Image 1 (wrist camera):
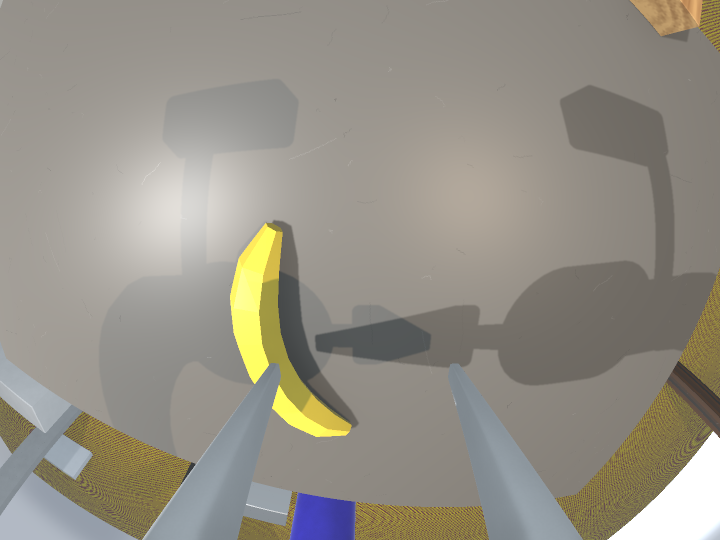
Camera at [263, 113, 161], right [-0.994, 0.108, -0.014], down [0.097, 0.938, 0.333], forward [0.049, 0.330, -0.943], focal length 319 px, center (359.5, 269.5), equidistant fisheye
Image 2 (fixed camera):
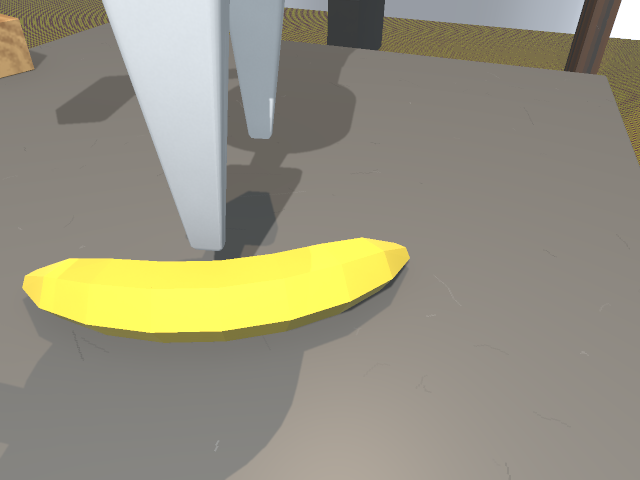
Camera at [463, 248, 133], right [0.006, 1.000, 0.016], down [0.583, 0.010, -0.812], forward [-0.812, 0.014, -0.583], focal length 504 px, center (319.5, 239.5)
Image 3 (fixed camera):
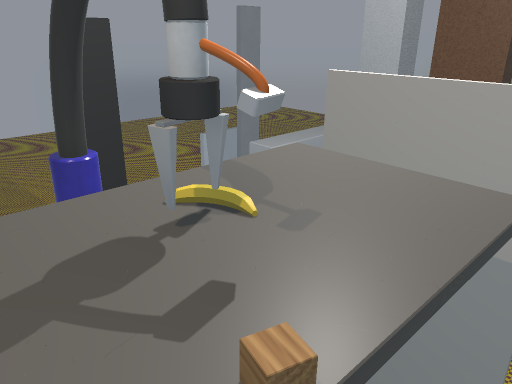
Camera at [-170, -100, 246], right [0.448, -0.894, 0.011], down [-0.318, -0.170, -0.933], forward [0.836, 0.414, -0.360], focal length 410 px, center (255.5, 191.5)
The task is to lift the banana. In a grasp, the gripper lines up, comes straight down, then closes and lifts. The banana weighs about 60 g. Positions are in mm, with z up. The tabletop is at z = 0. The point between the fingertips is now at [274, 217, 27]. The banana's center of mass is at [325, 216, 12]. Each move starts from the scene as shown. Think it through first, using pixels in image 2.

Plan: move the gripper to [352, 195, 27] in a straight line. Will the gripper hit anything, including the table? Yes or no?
Path of the gripper's tip: [239, 182] to [134, 308]
Height above the table: 27 mm to 27 mm
Nothing is in the way.
Answer: No

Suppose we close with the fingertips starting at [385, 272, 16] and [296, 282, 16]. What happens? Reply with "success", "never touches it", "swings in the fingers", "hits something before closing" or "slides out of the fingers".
Open fingertips: [403, 432] and [395, 236]
Their height above the table: 16 mm
Way in: clear.
The fingers overlap it by 4 mm from their tips.
They meet a corner or a slope.
That's too steep for friction to hold.
Answer: slides out of the fingers

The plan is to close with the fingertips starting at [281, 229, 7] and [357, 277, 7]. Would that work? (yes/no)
Open fingertips: [269, 231] and [403, 369]
Their height above the table: 7 mm
Way in: clear.
The fingers overlap it by 17 mm from their tips.
Width at the pads: 28 mm
Once gripped, the pads press on it about 5° from head-on.
Weight: about 60 g
Center of mass: [223, 290], 39 mm horizontally from the middle of where it's gripped
The pads can hold that.
Answer: yes

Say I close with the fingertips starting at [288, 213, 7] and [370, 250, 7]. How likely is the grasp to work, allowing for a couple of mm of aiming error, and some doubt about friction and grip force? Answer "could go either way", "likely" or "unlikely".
Open fingertips: [231, 241] and [317, 404]
Their height above the table: 7 mm
Way in: clear.
The fingers overlap it by 18 mm from their tips.
Width at the pads: 30 mm
Once gripped, the pads press on it about 5° from head-on.
Weight: about 60 g
Center of mass: [223, 290], 18 mm horizontally from the middle of where it's gripped
The pads can hold that.
Answer: likely
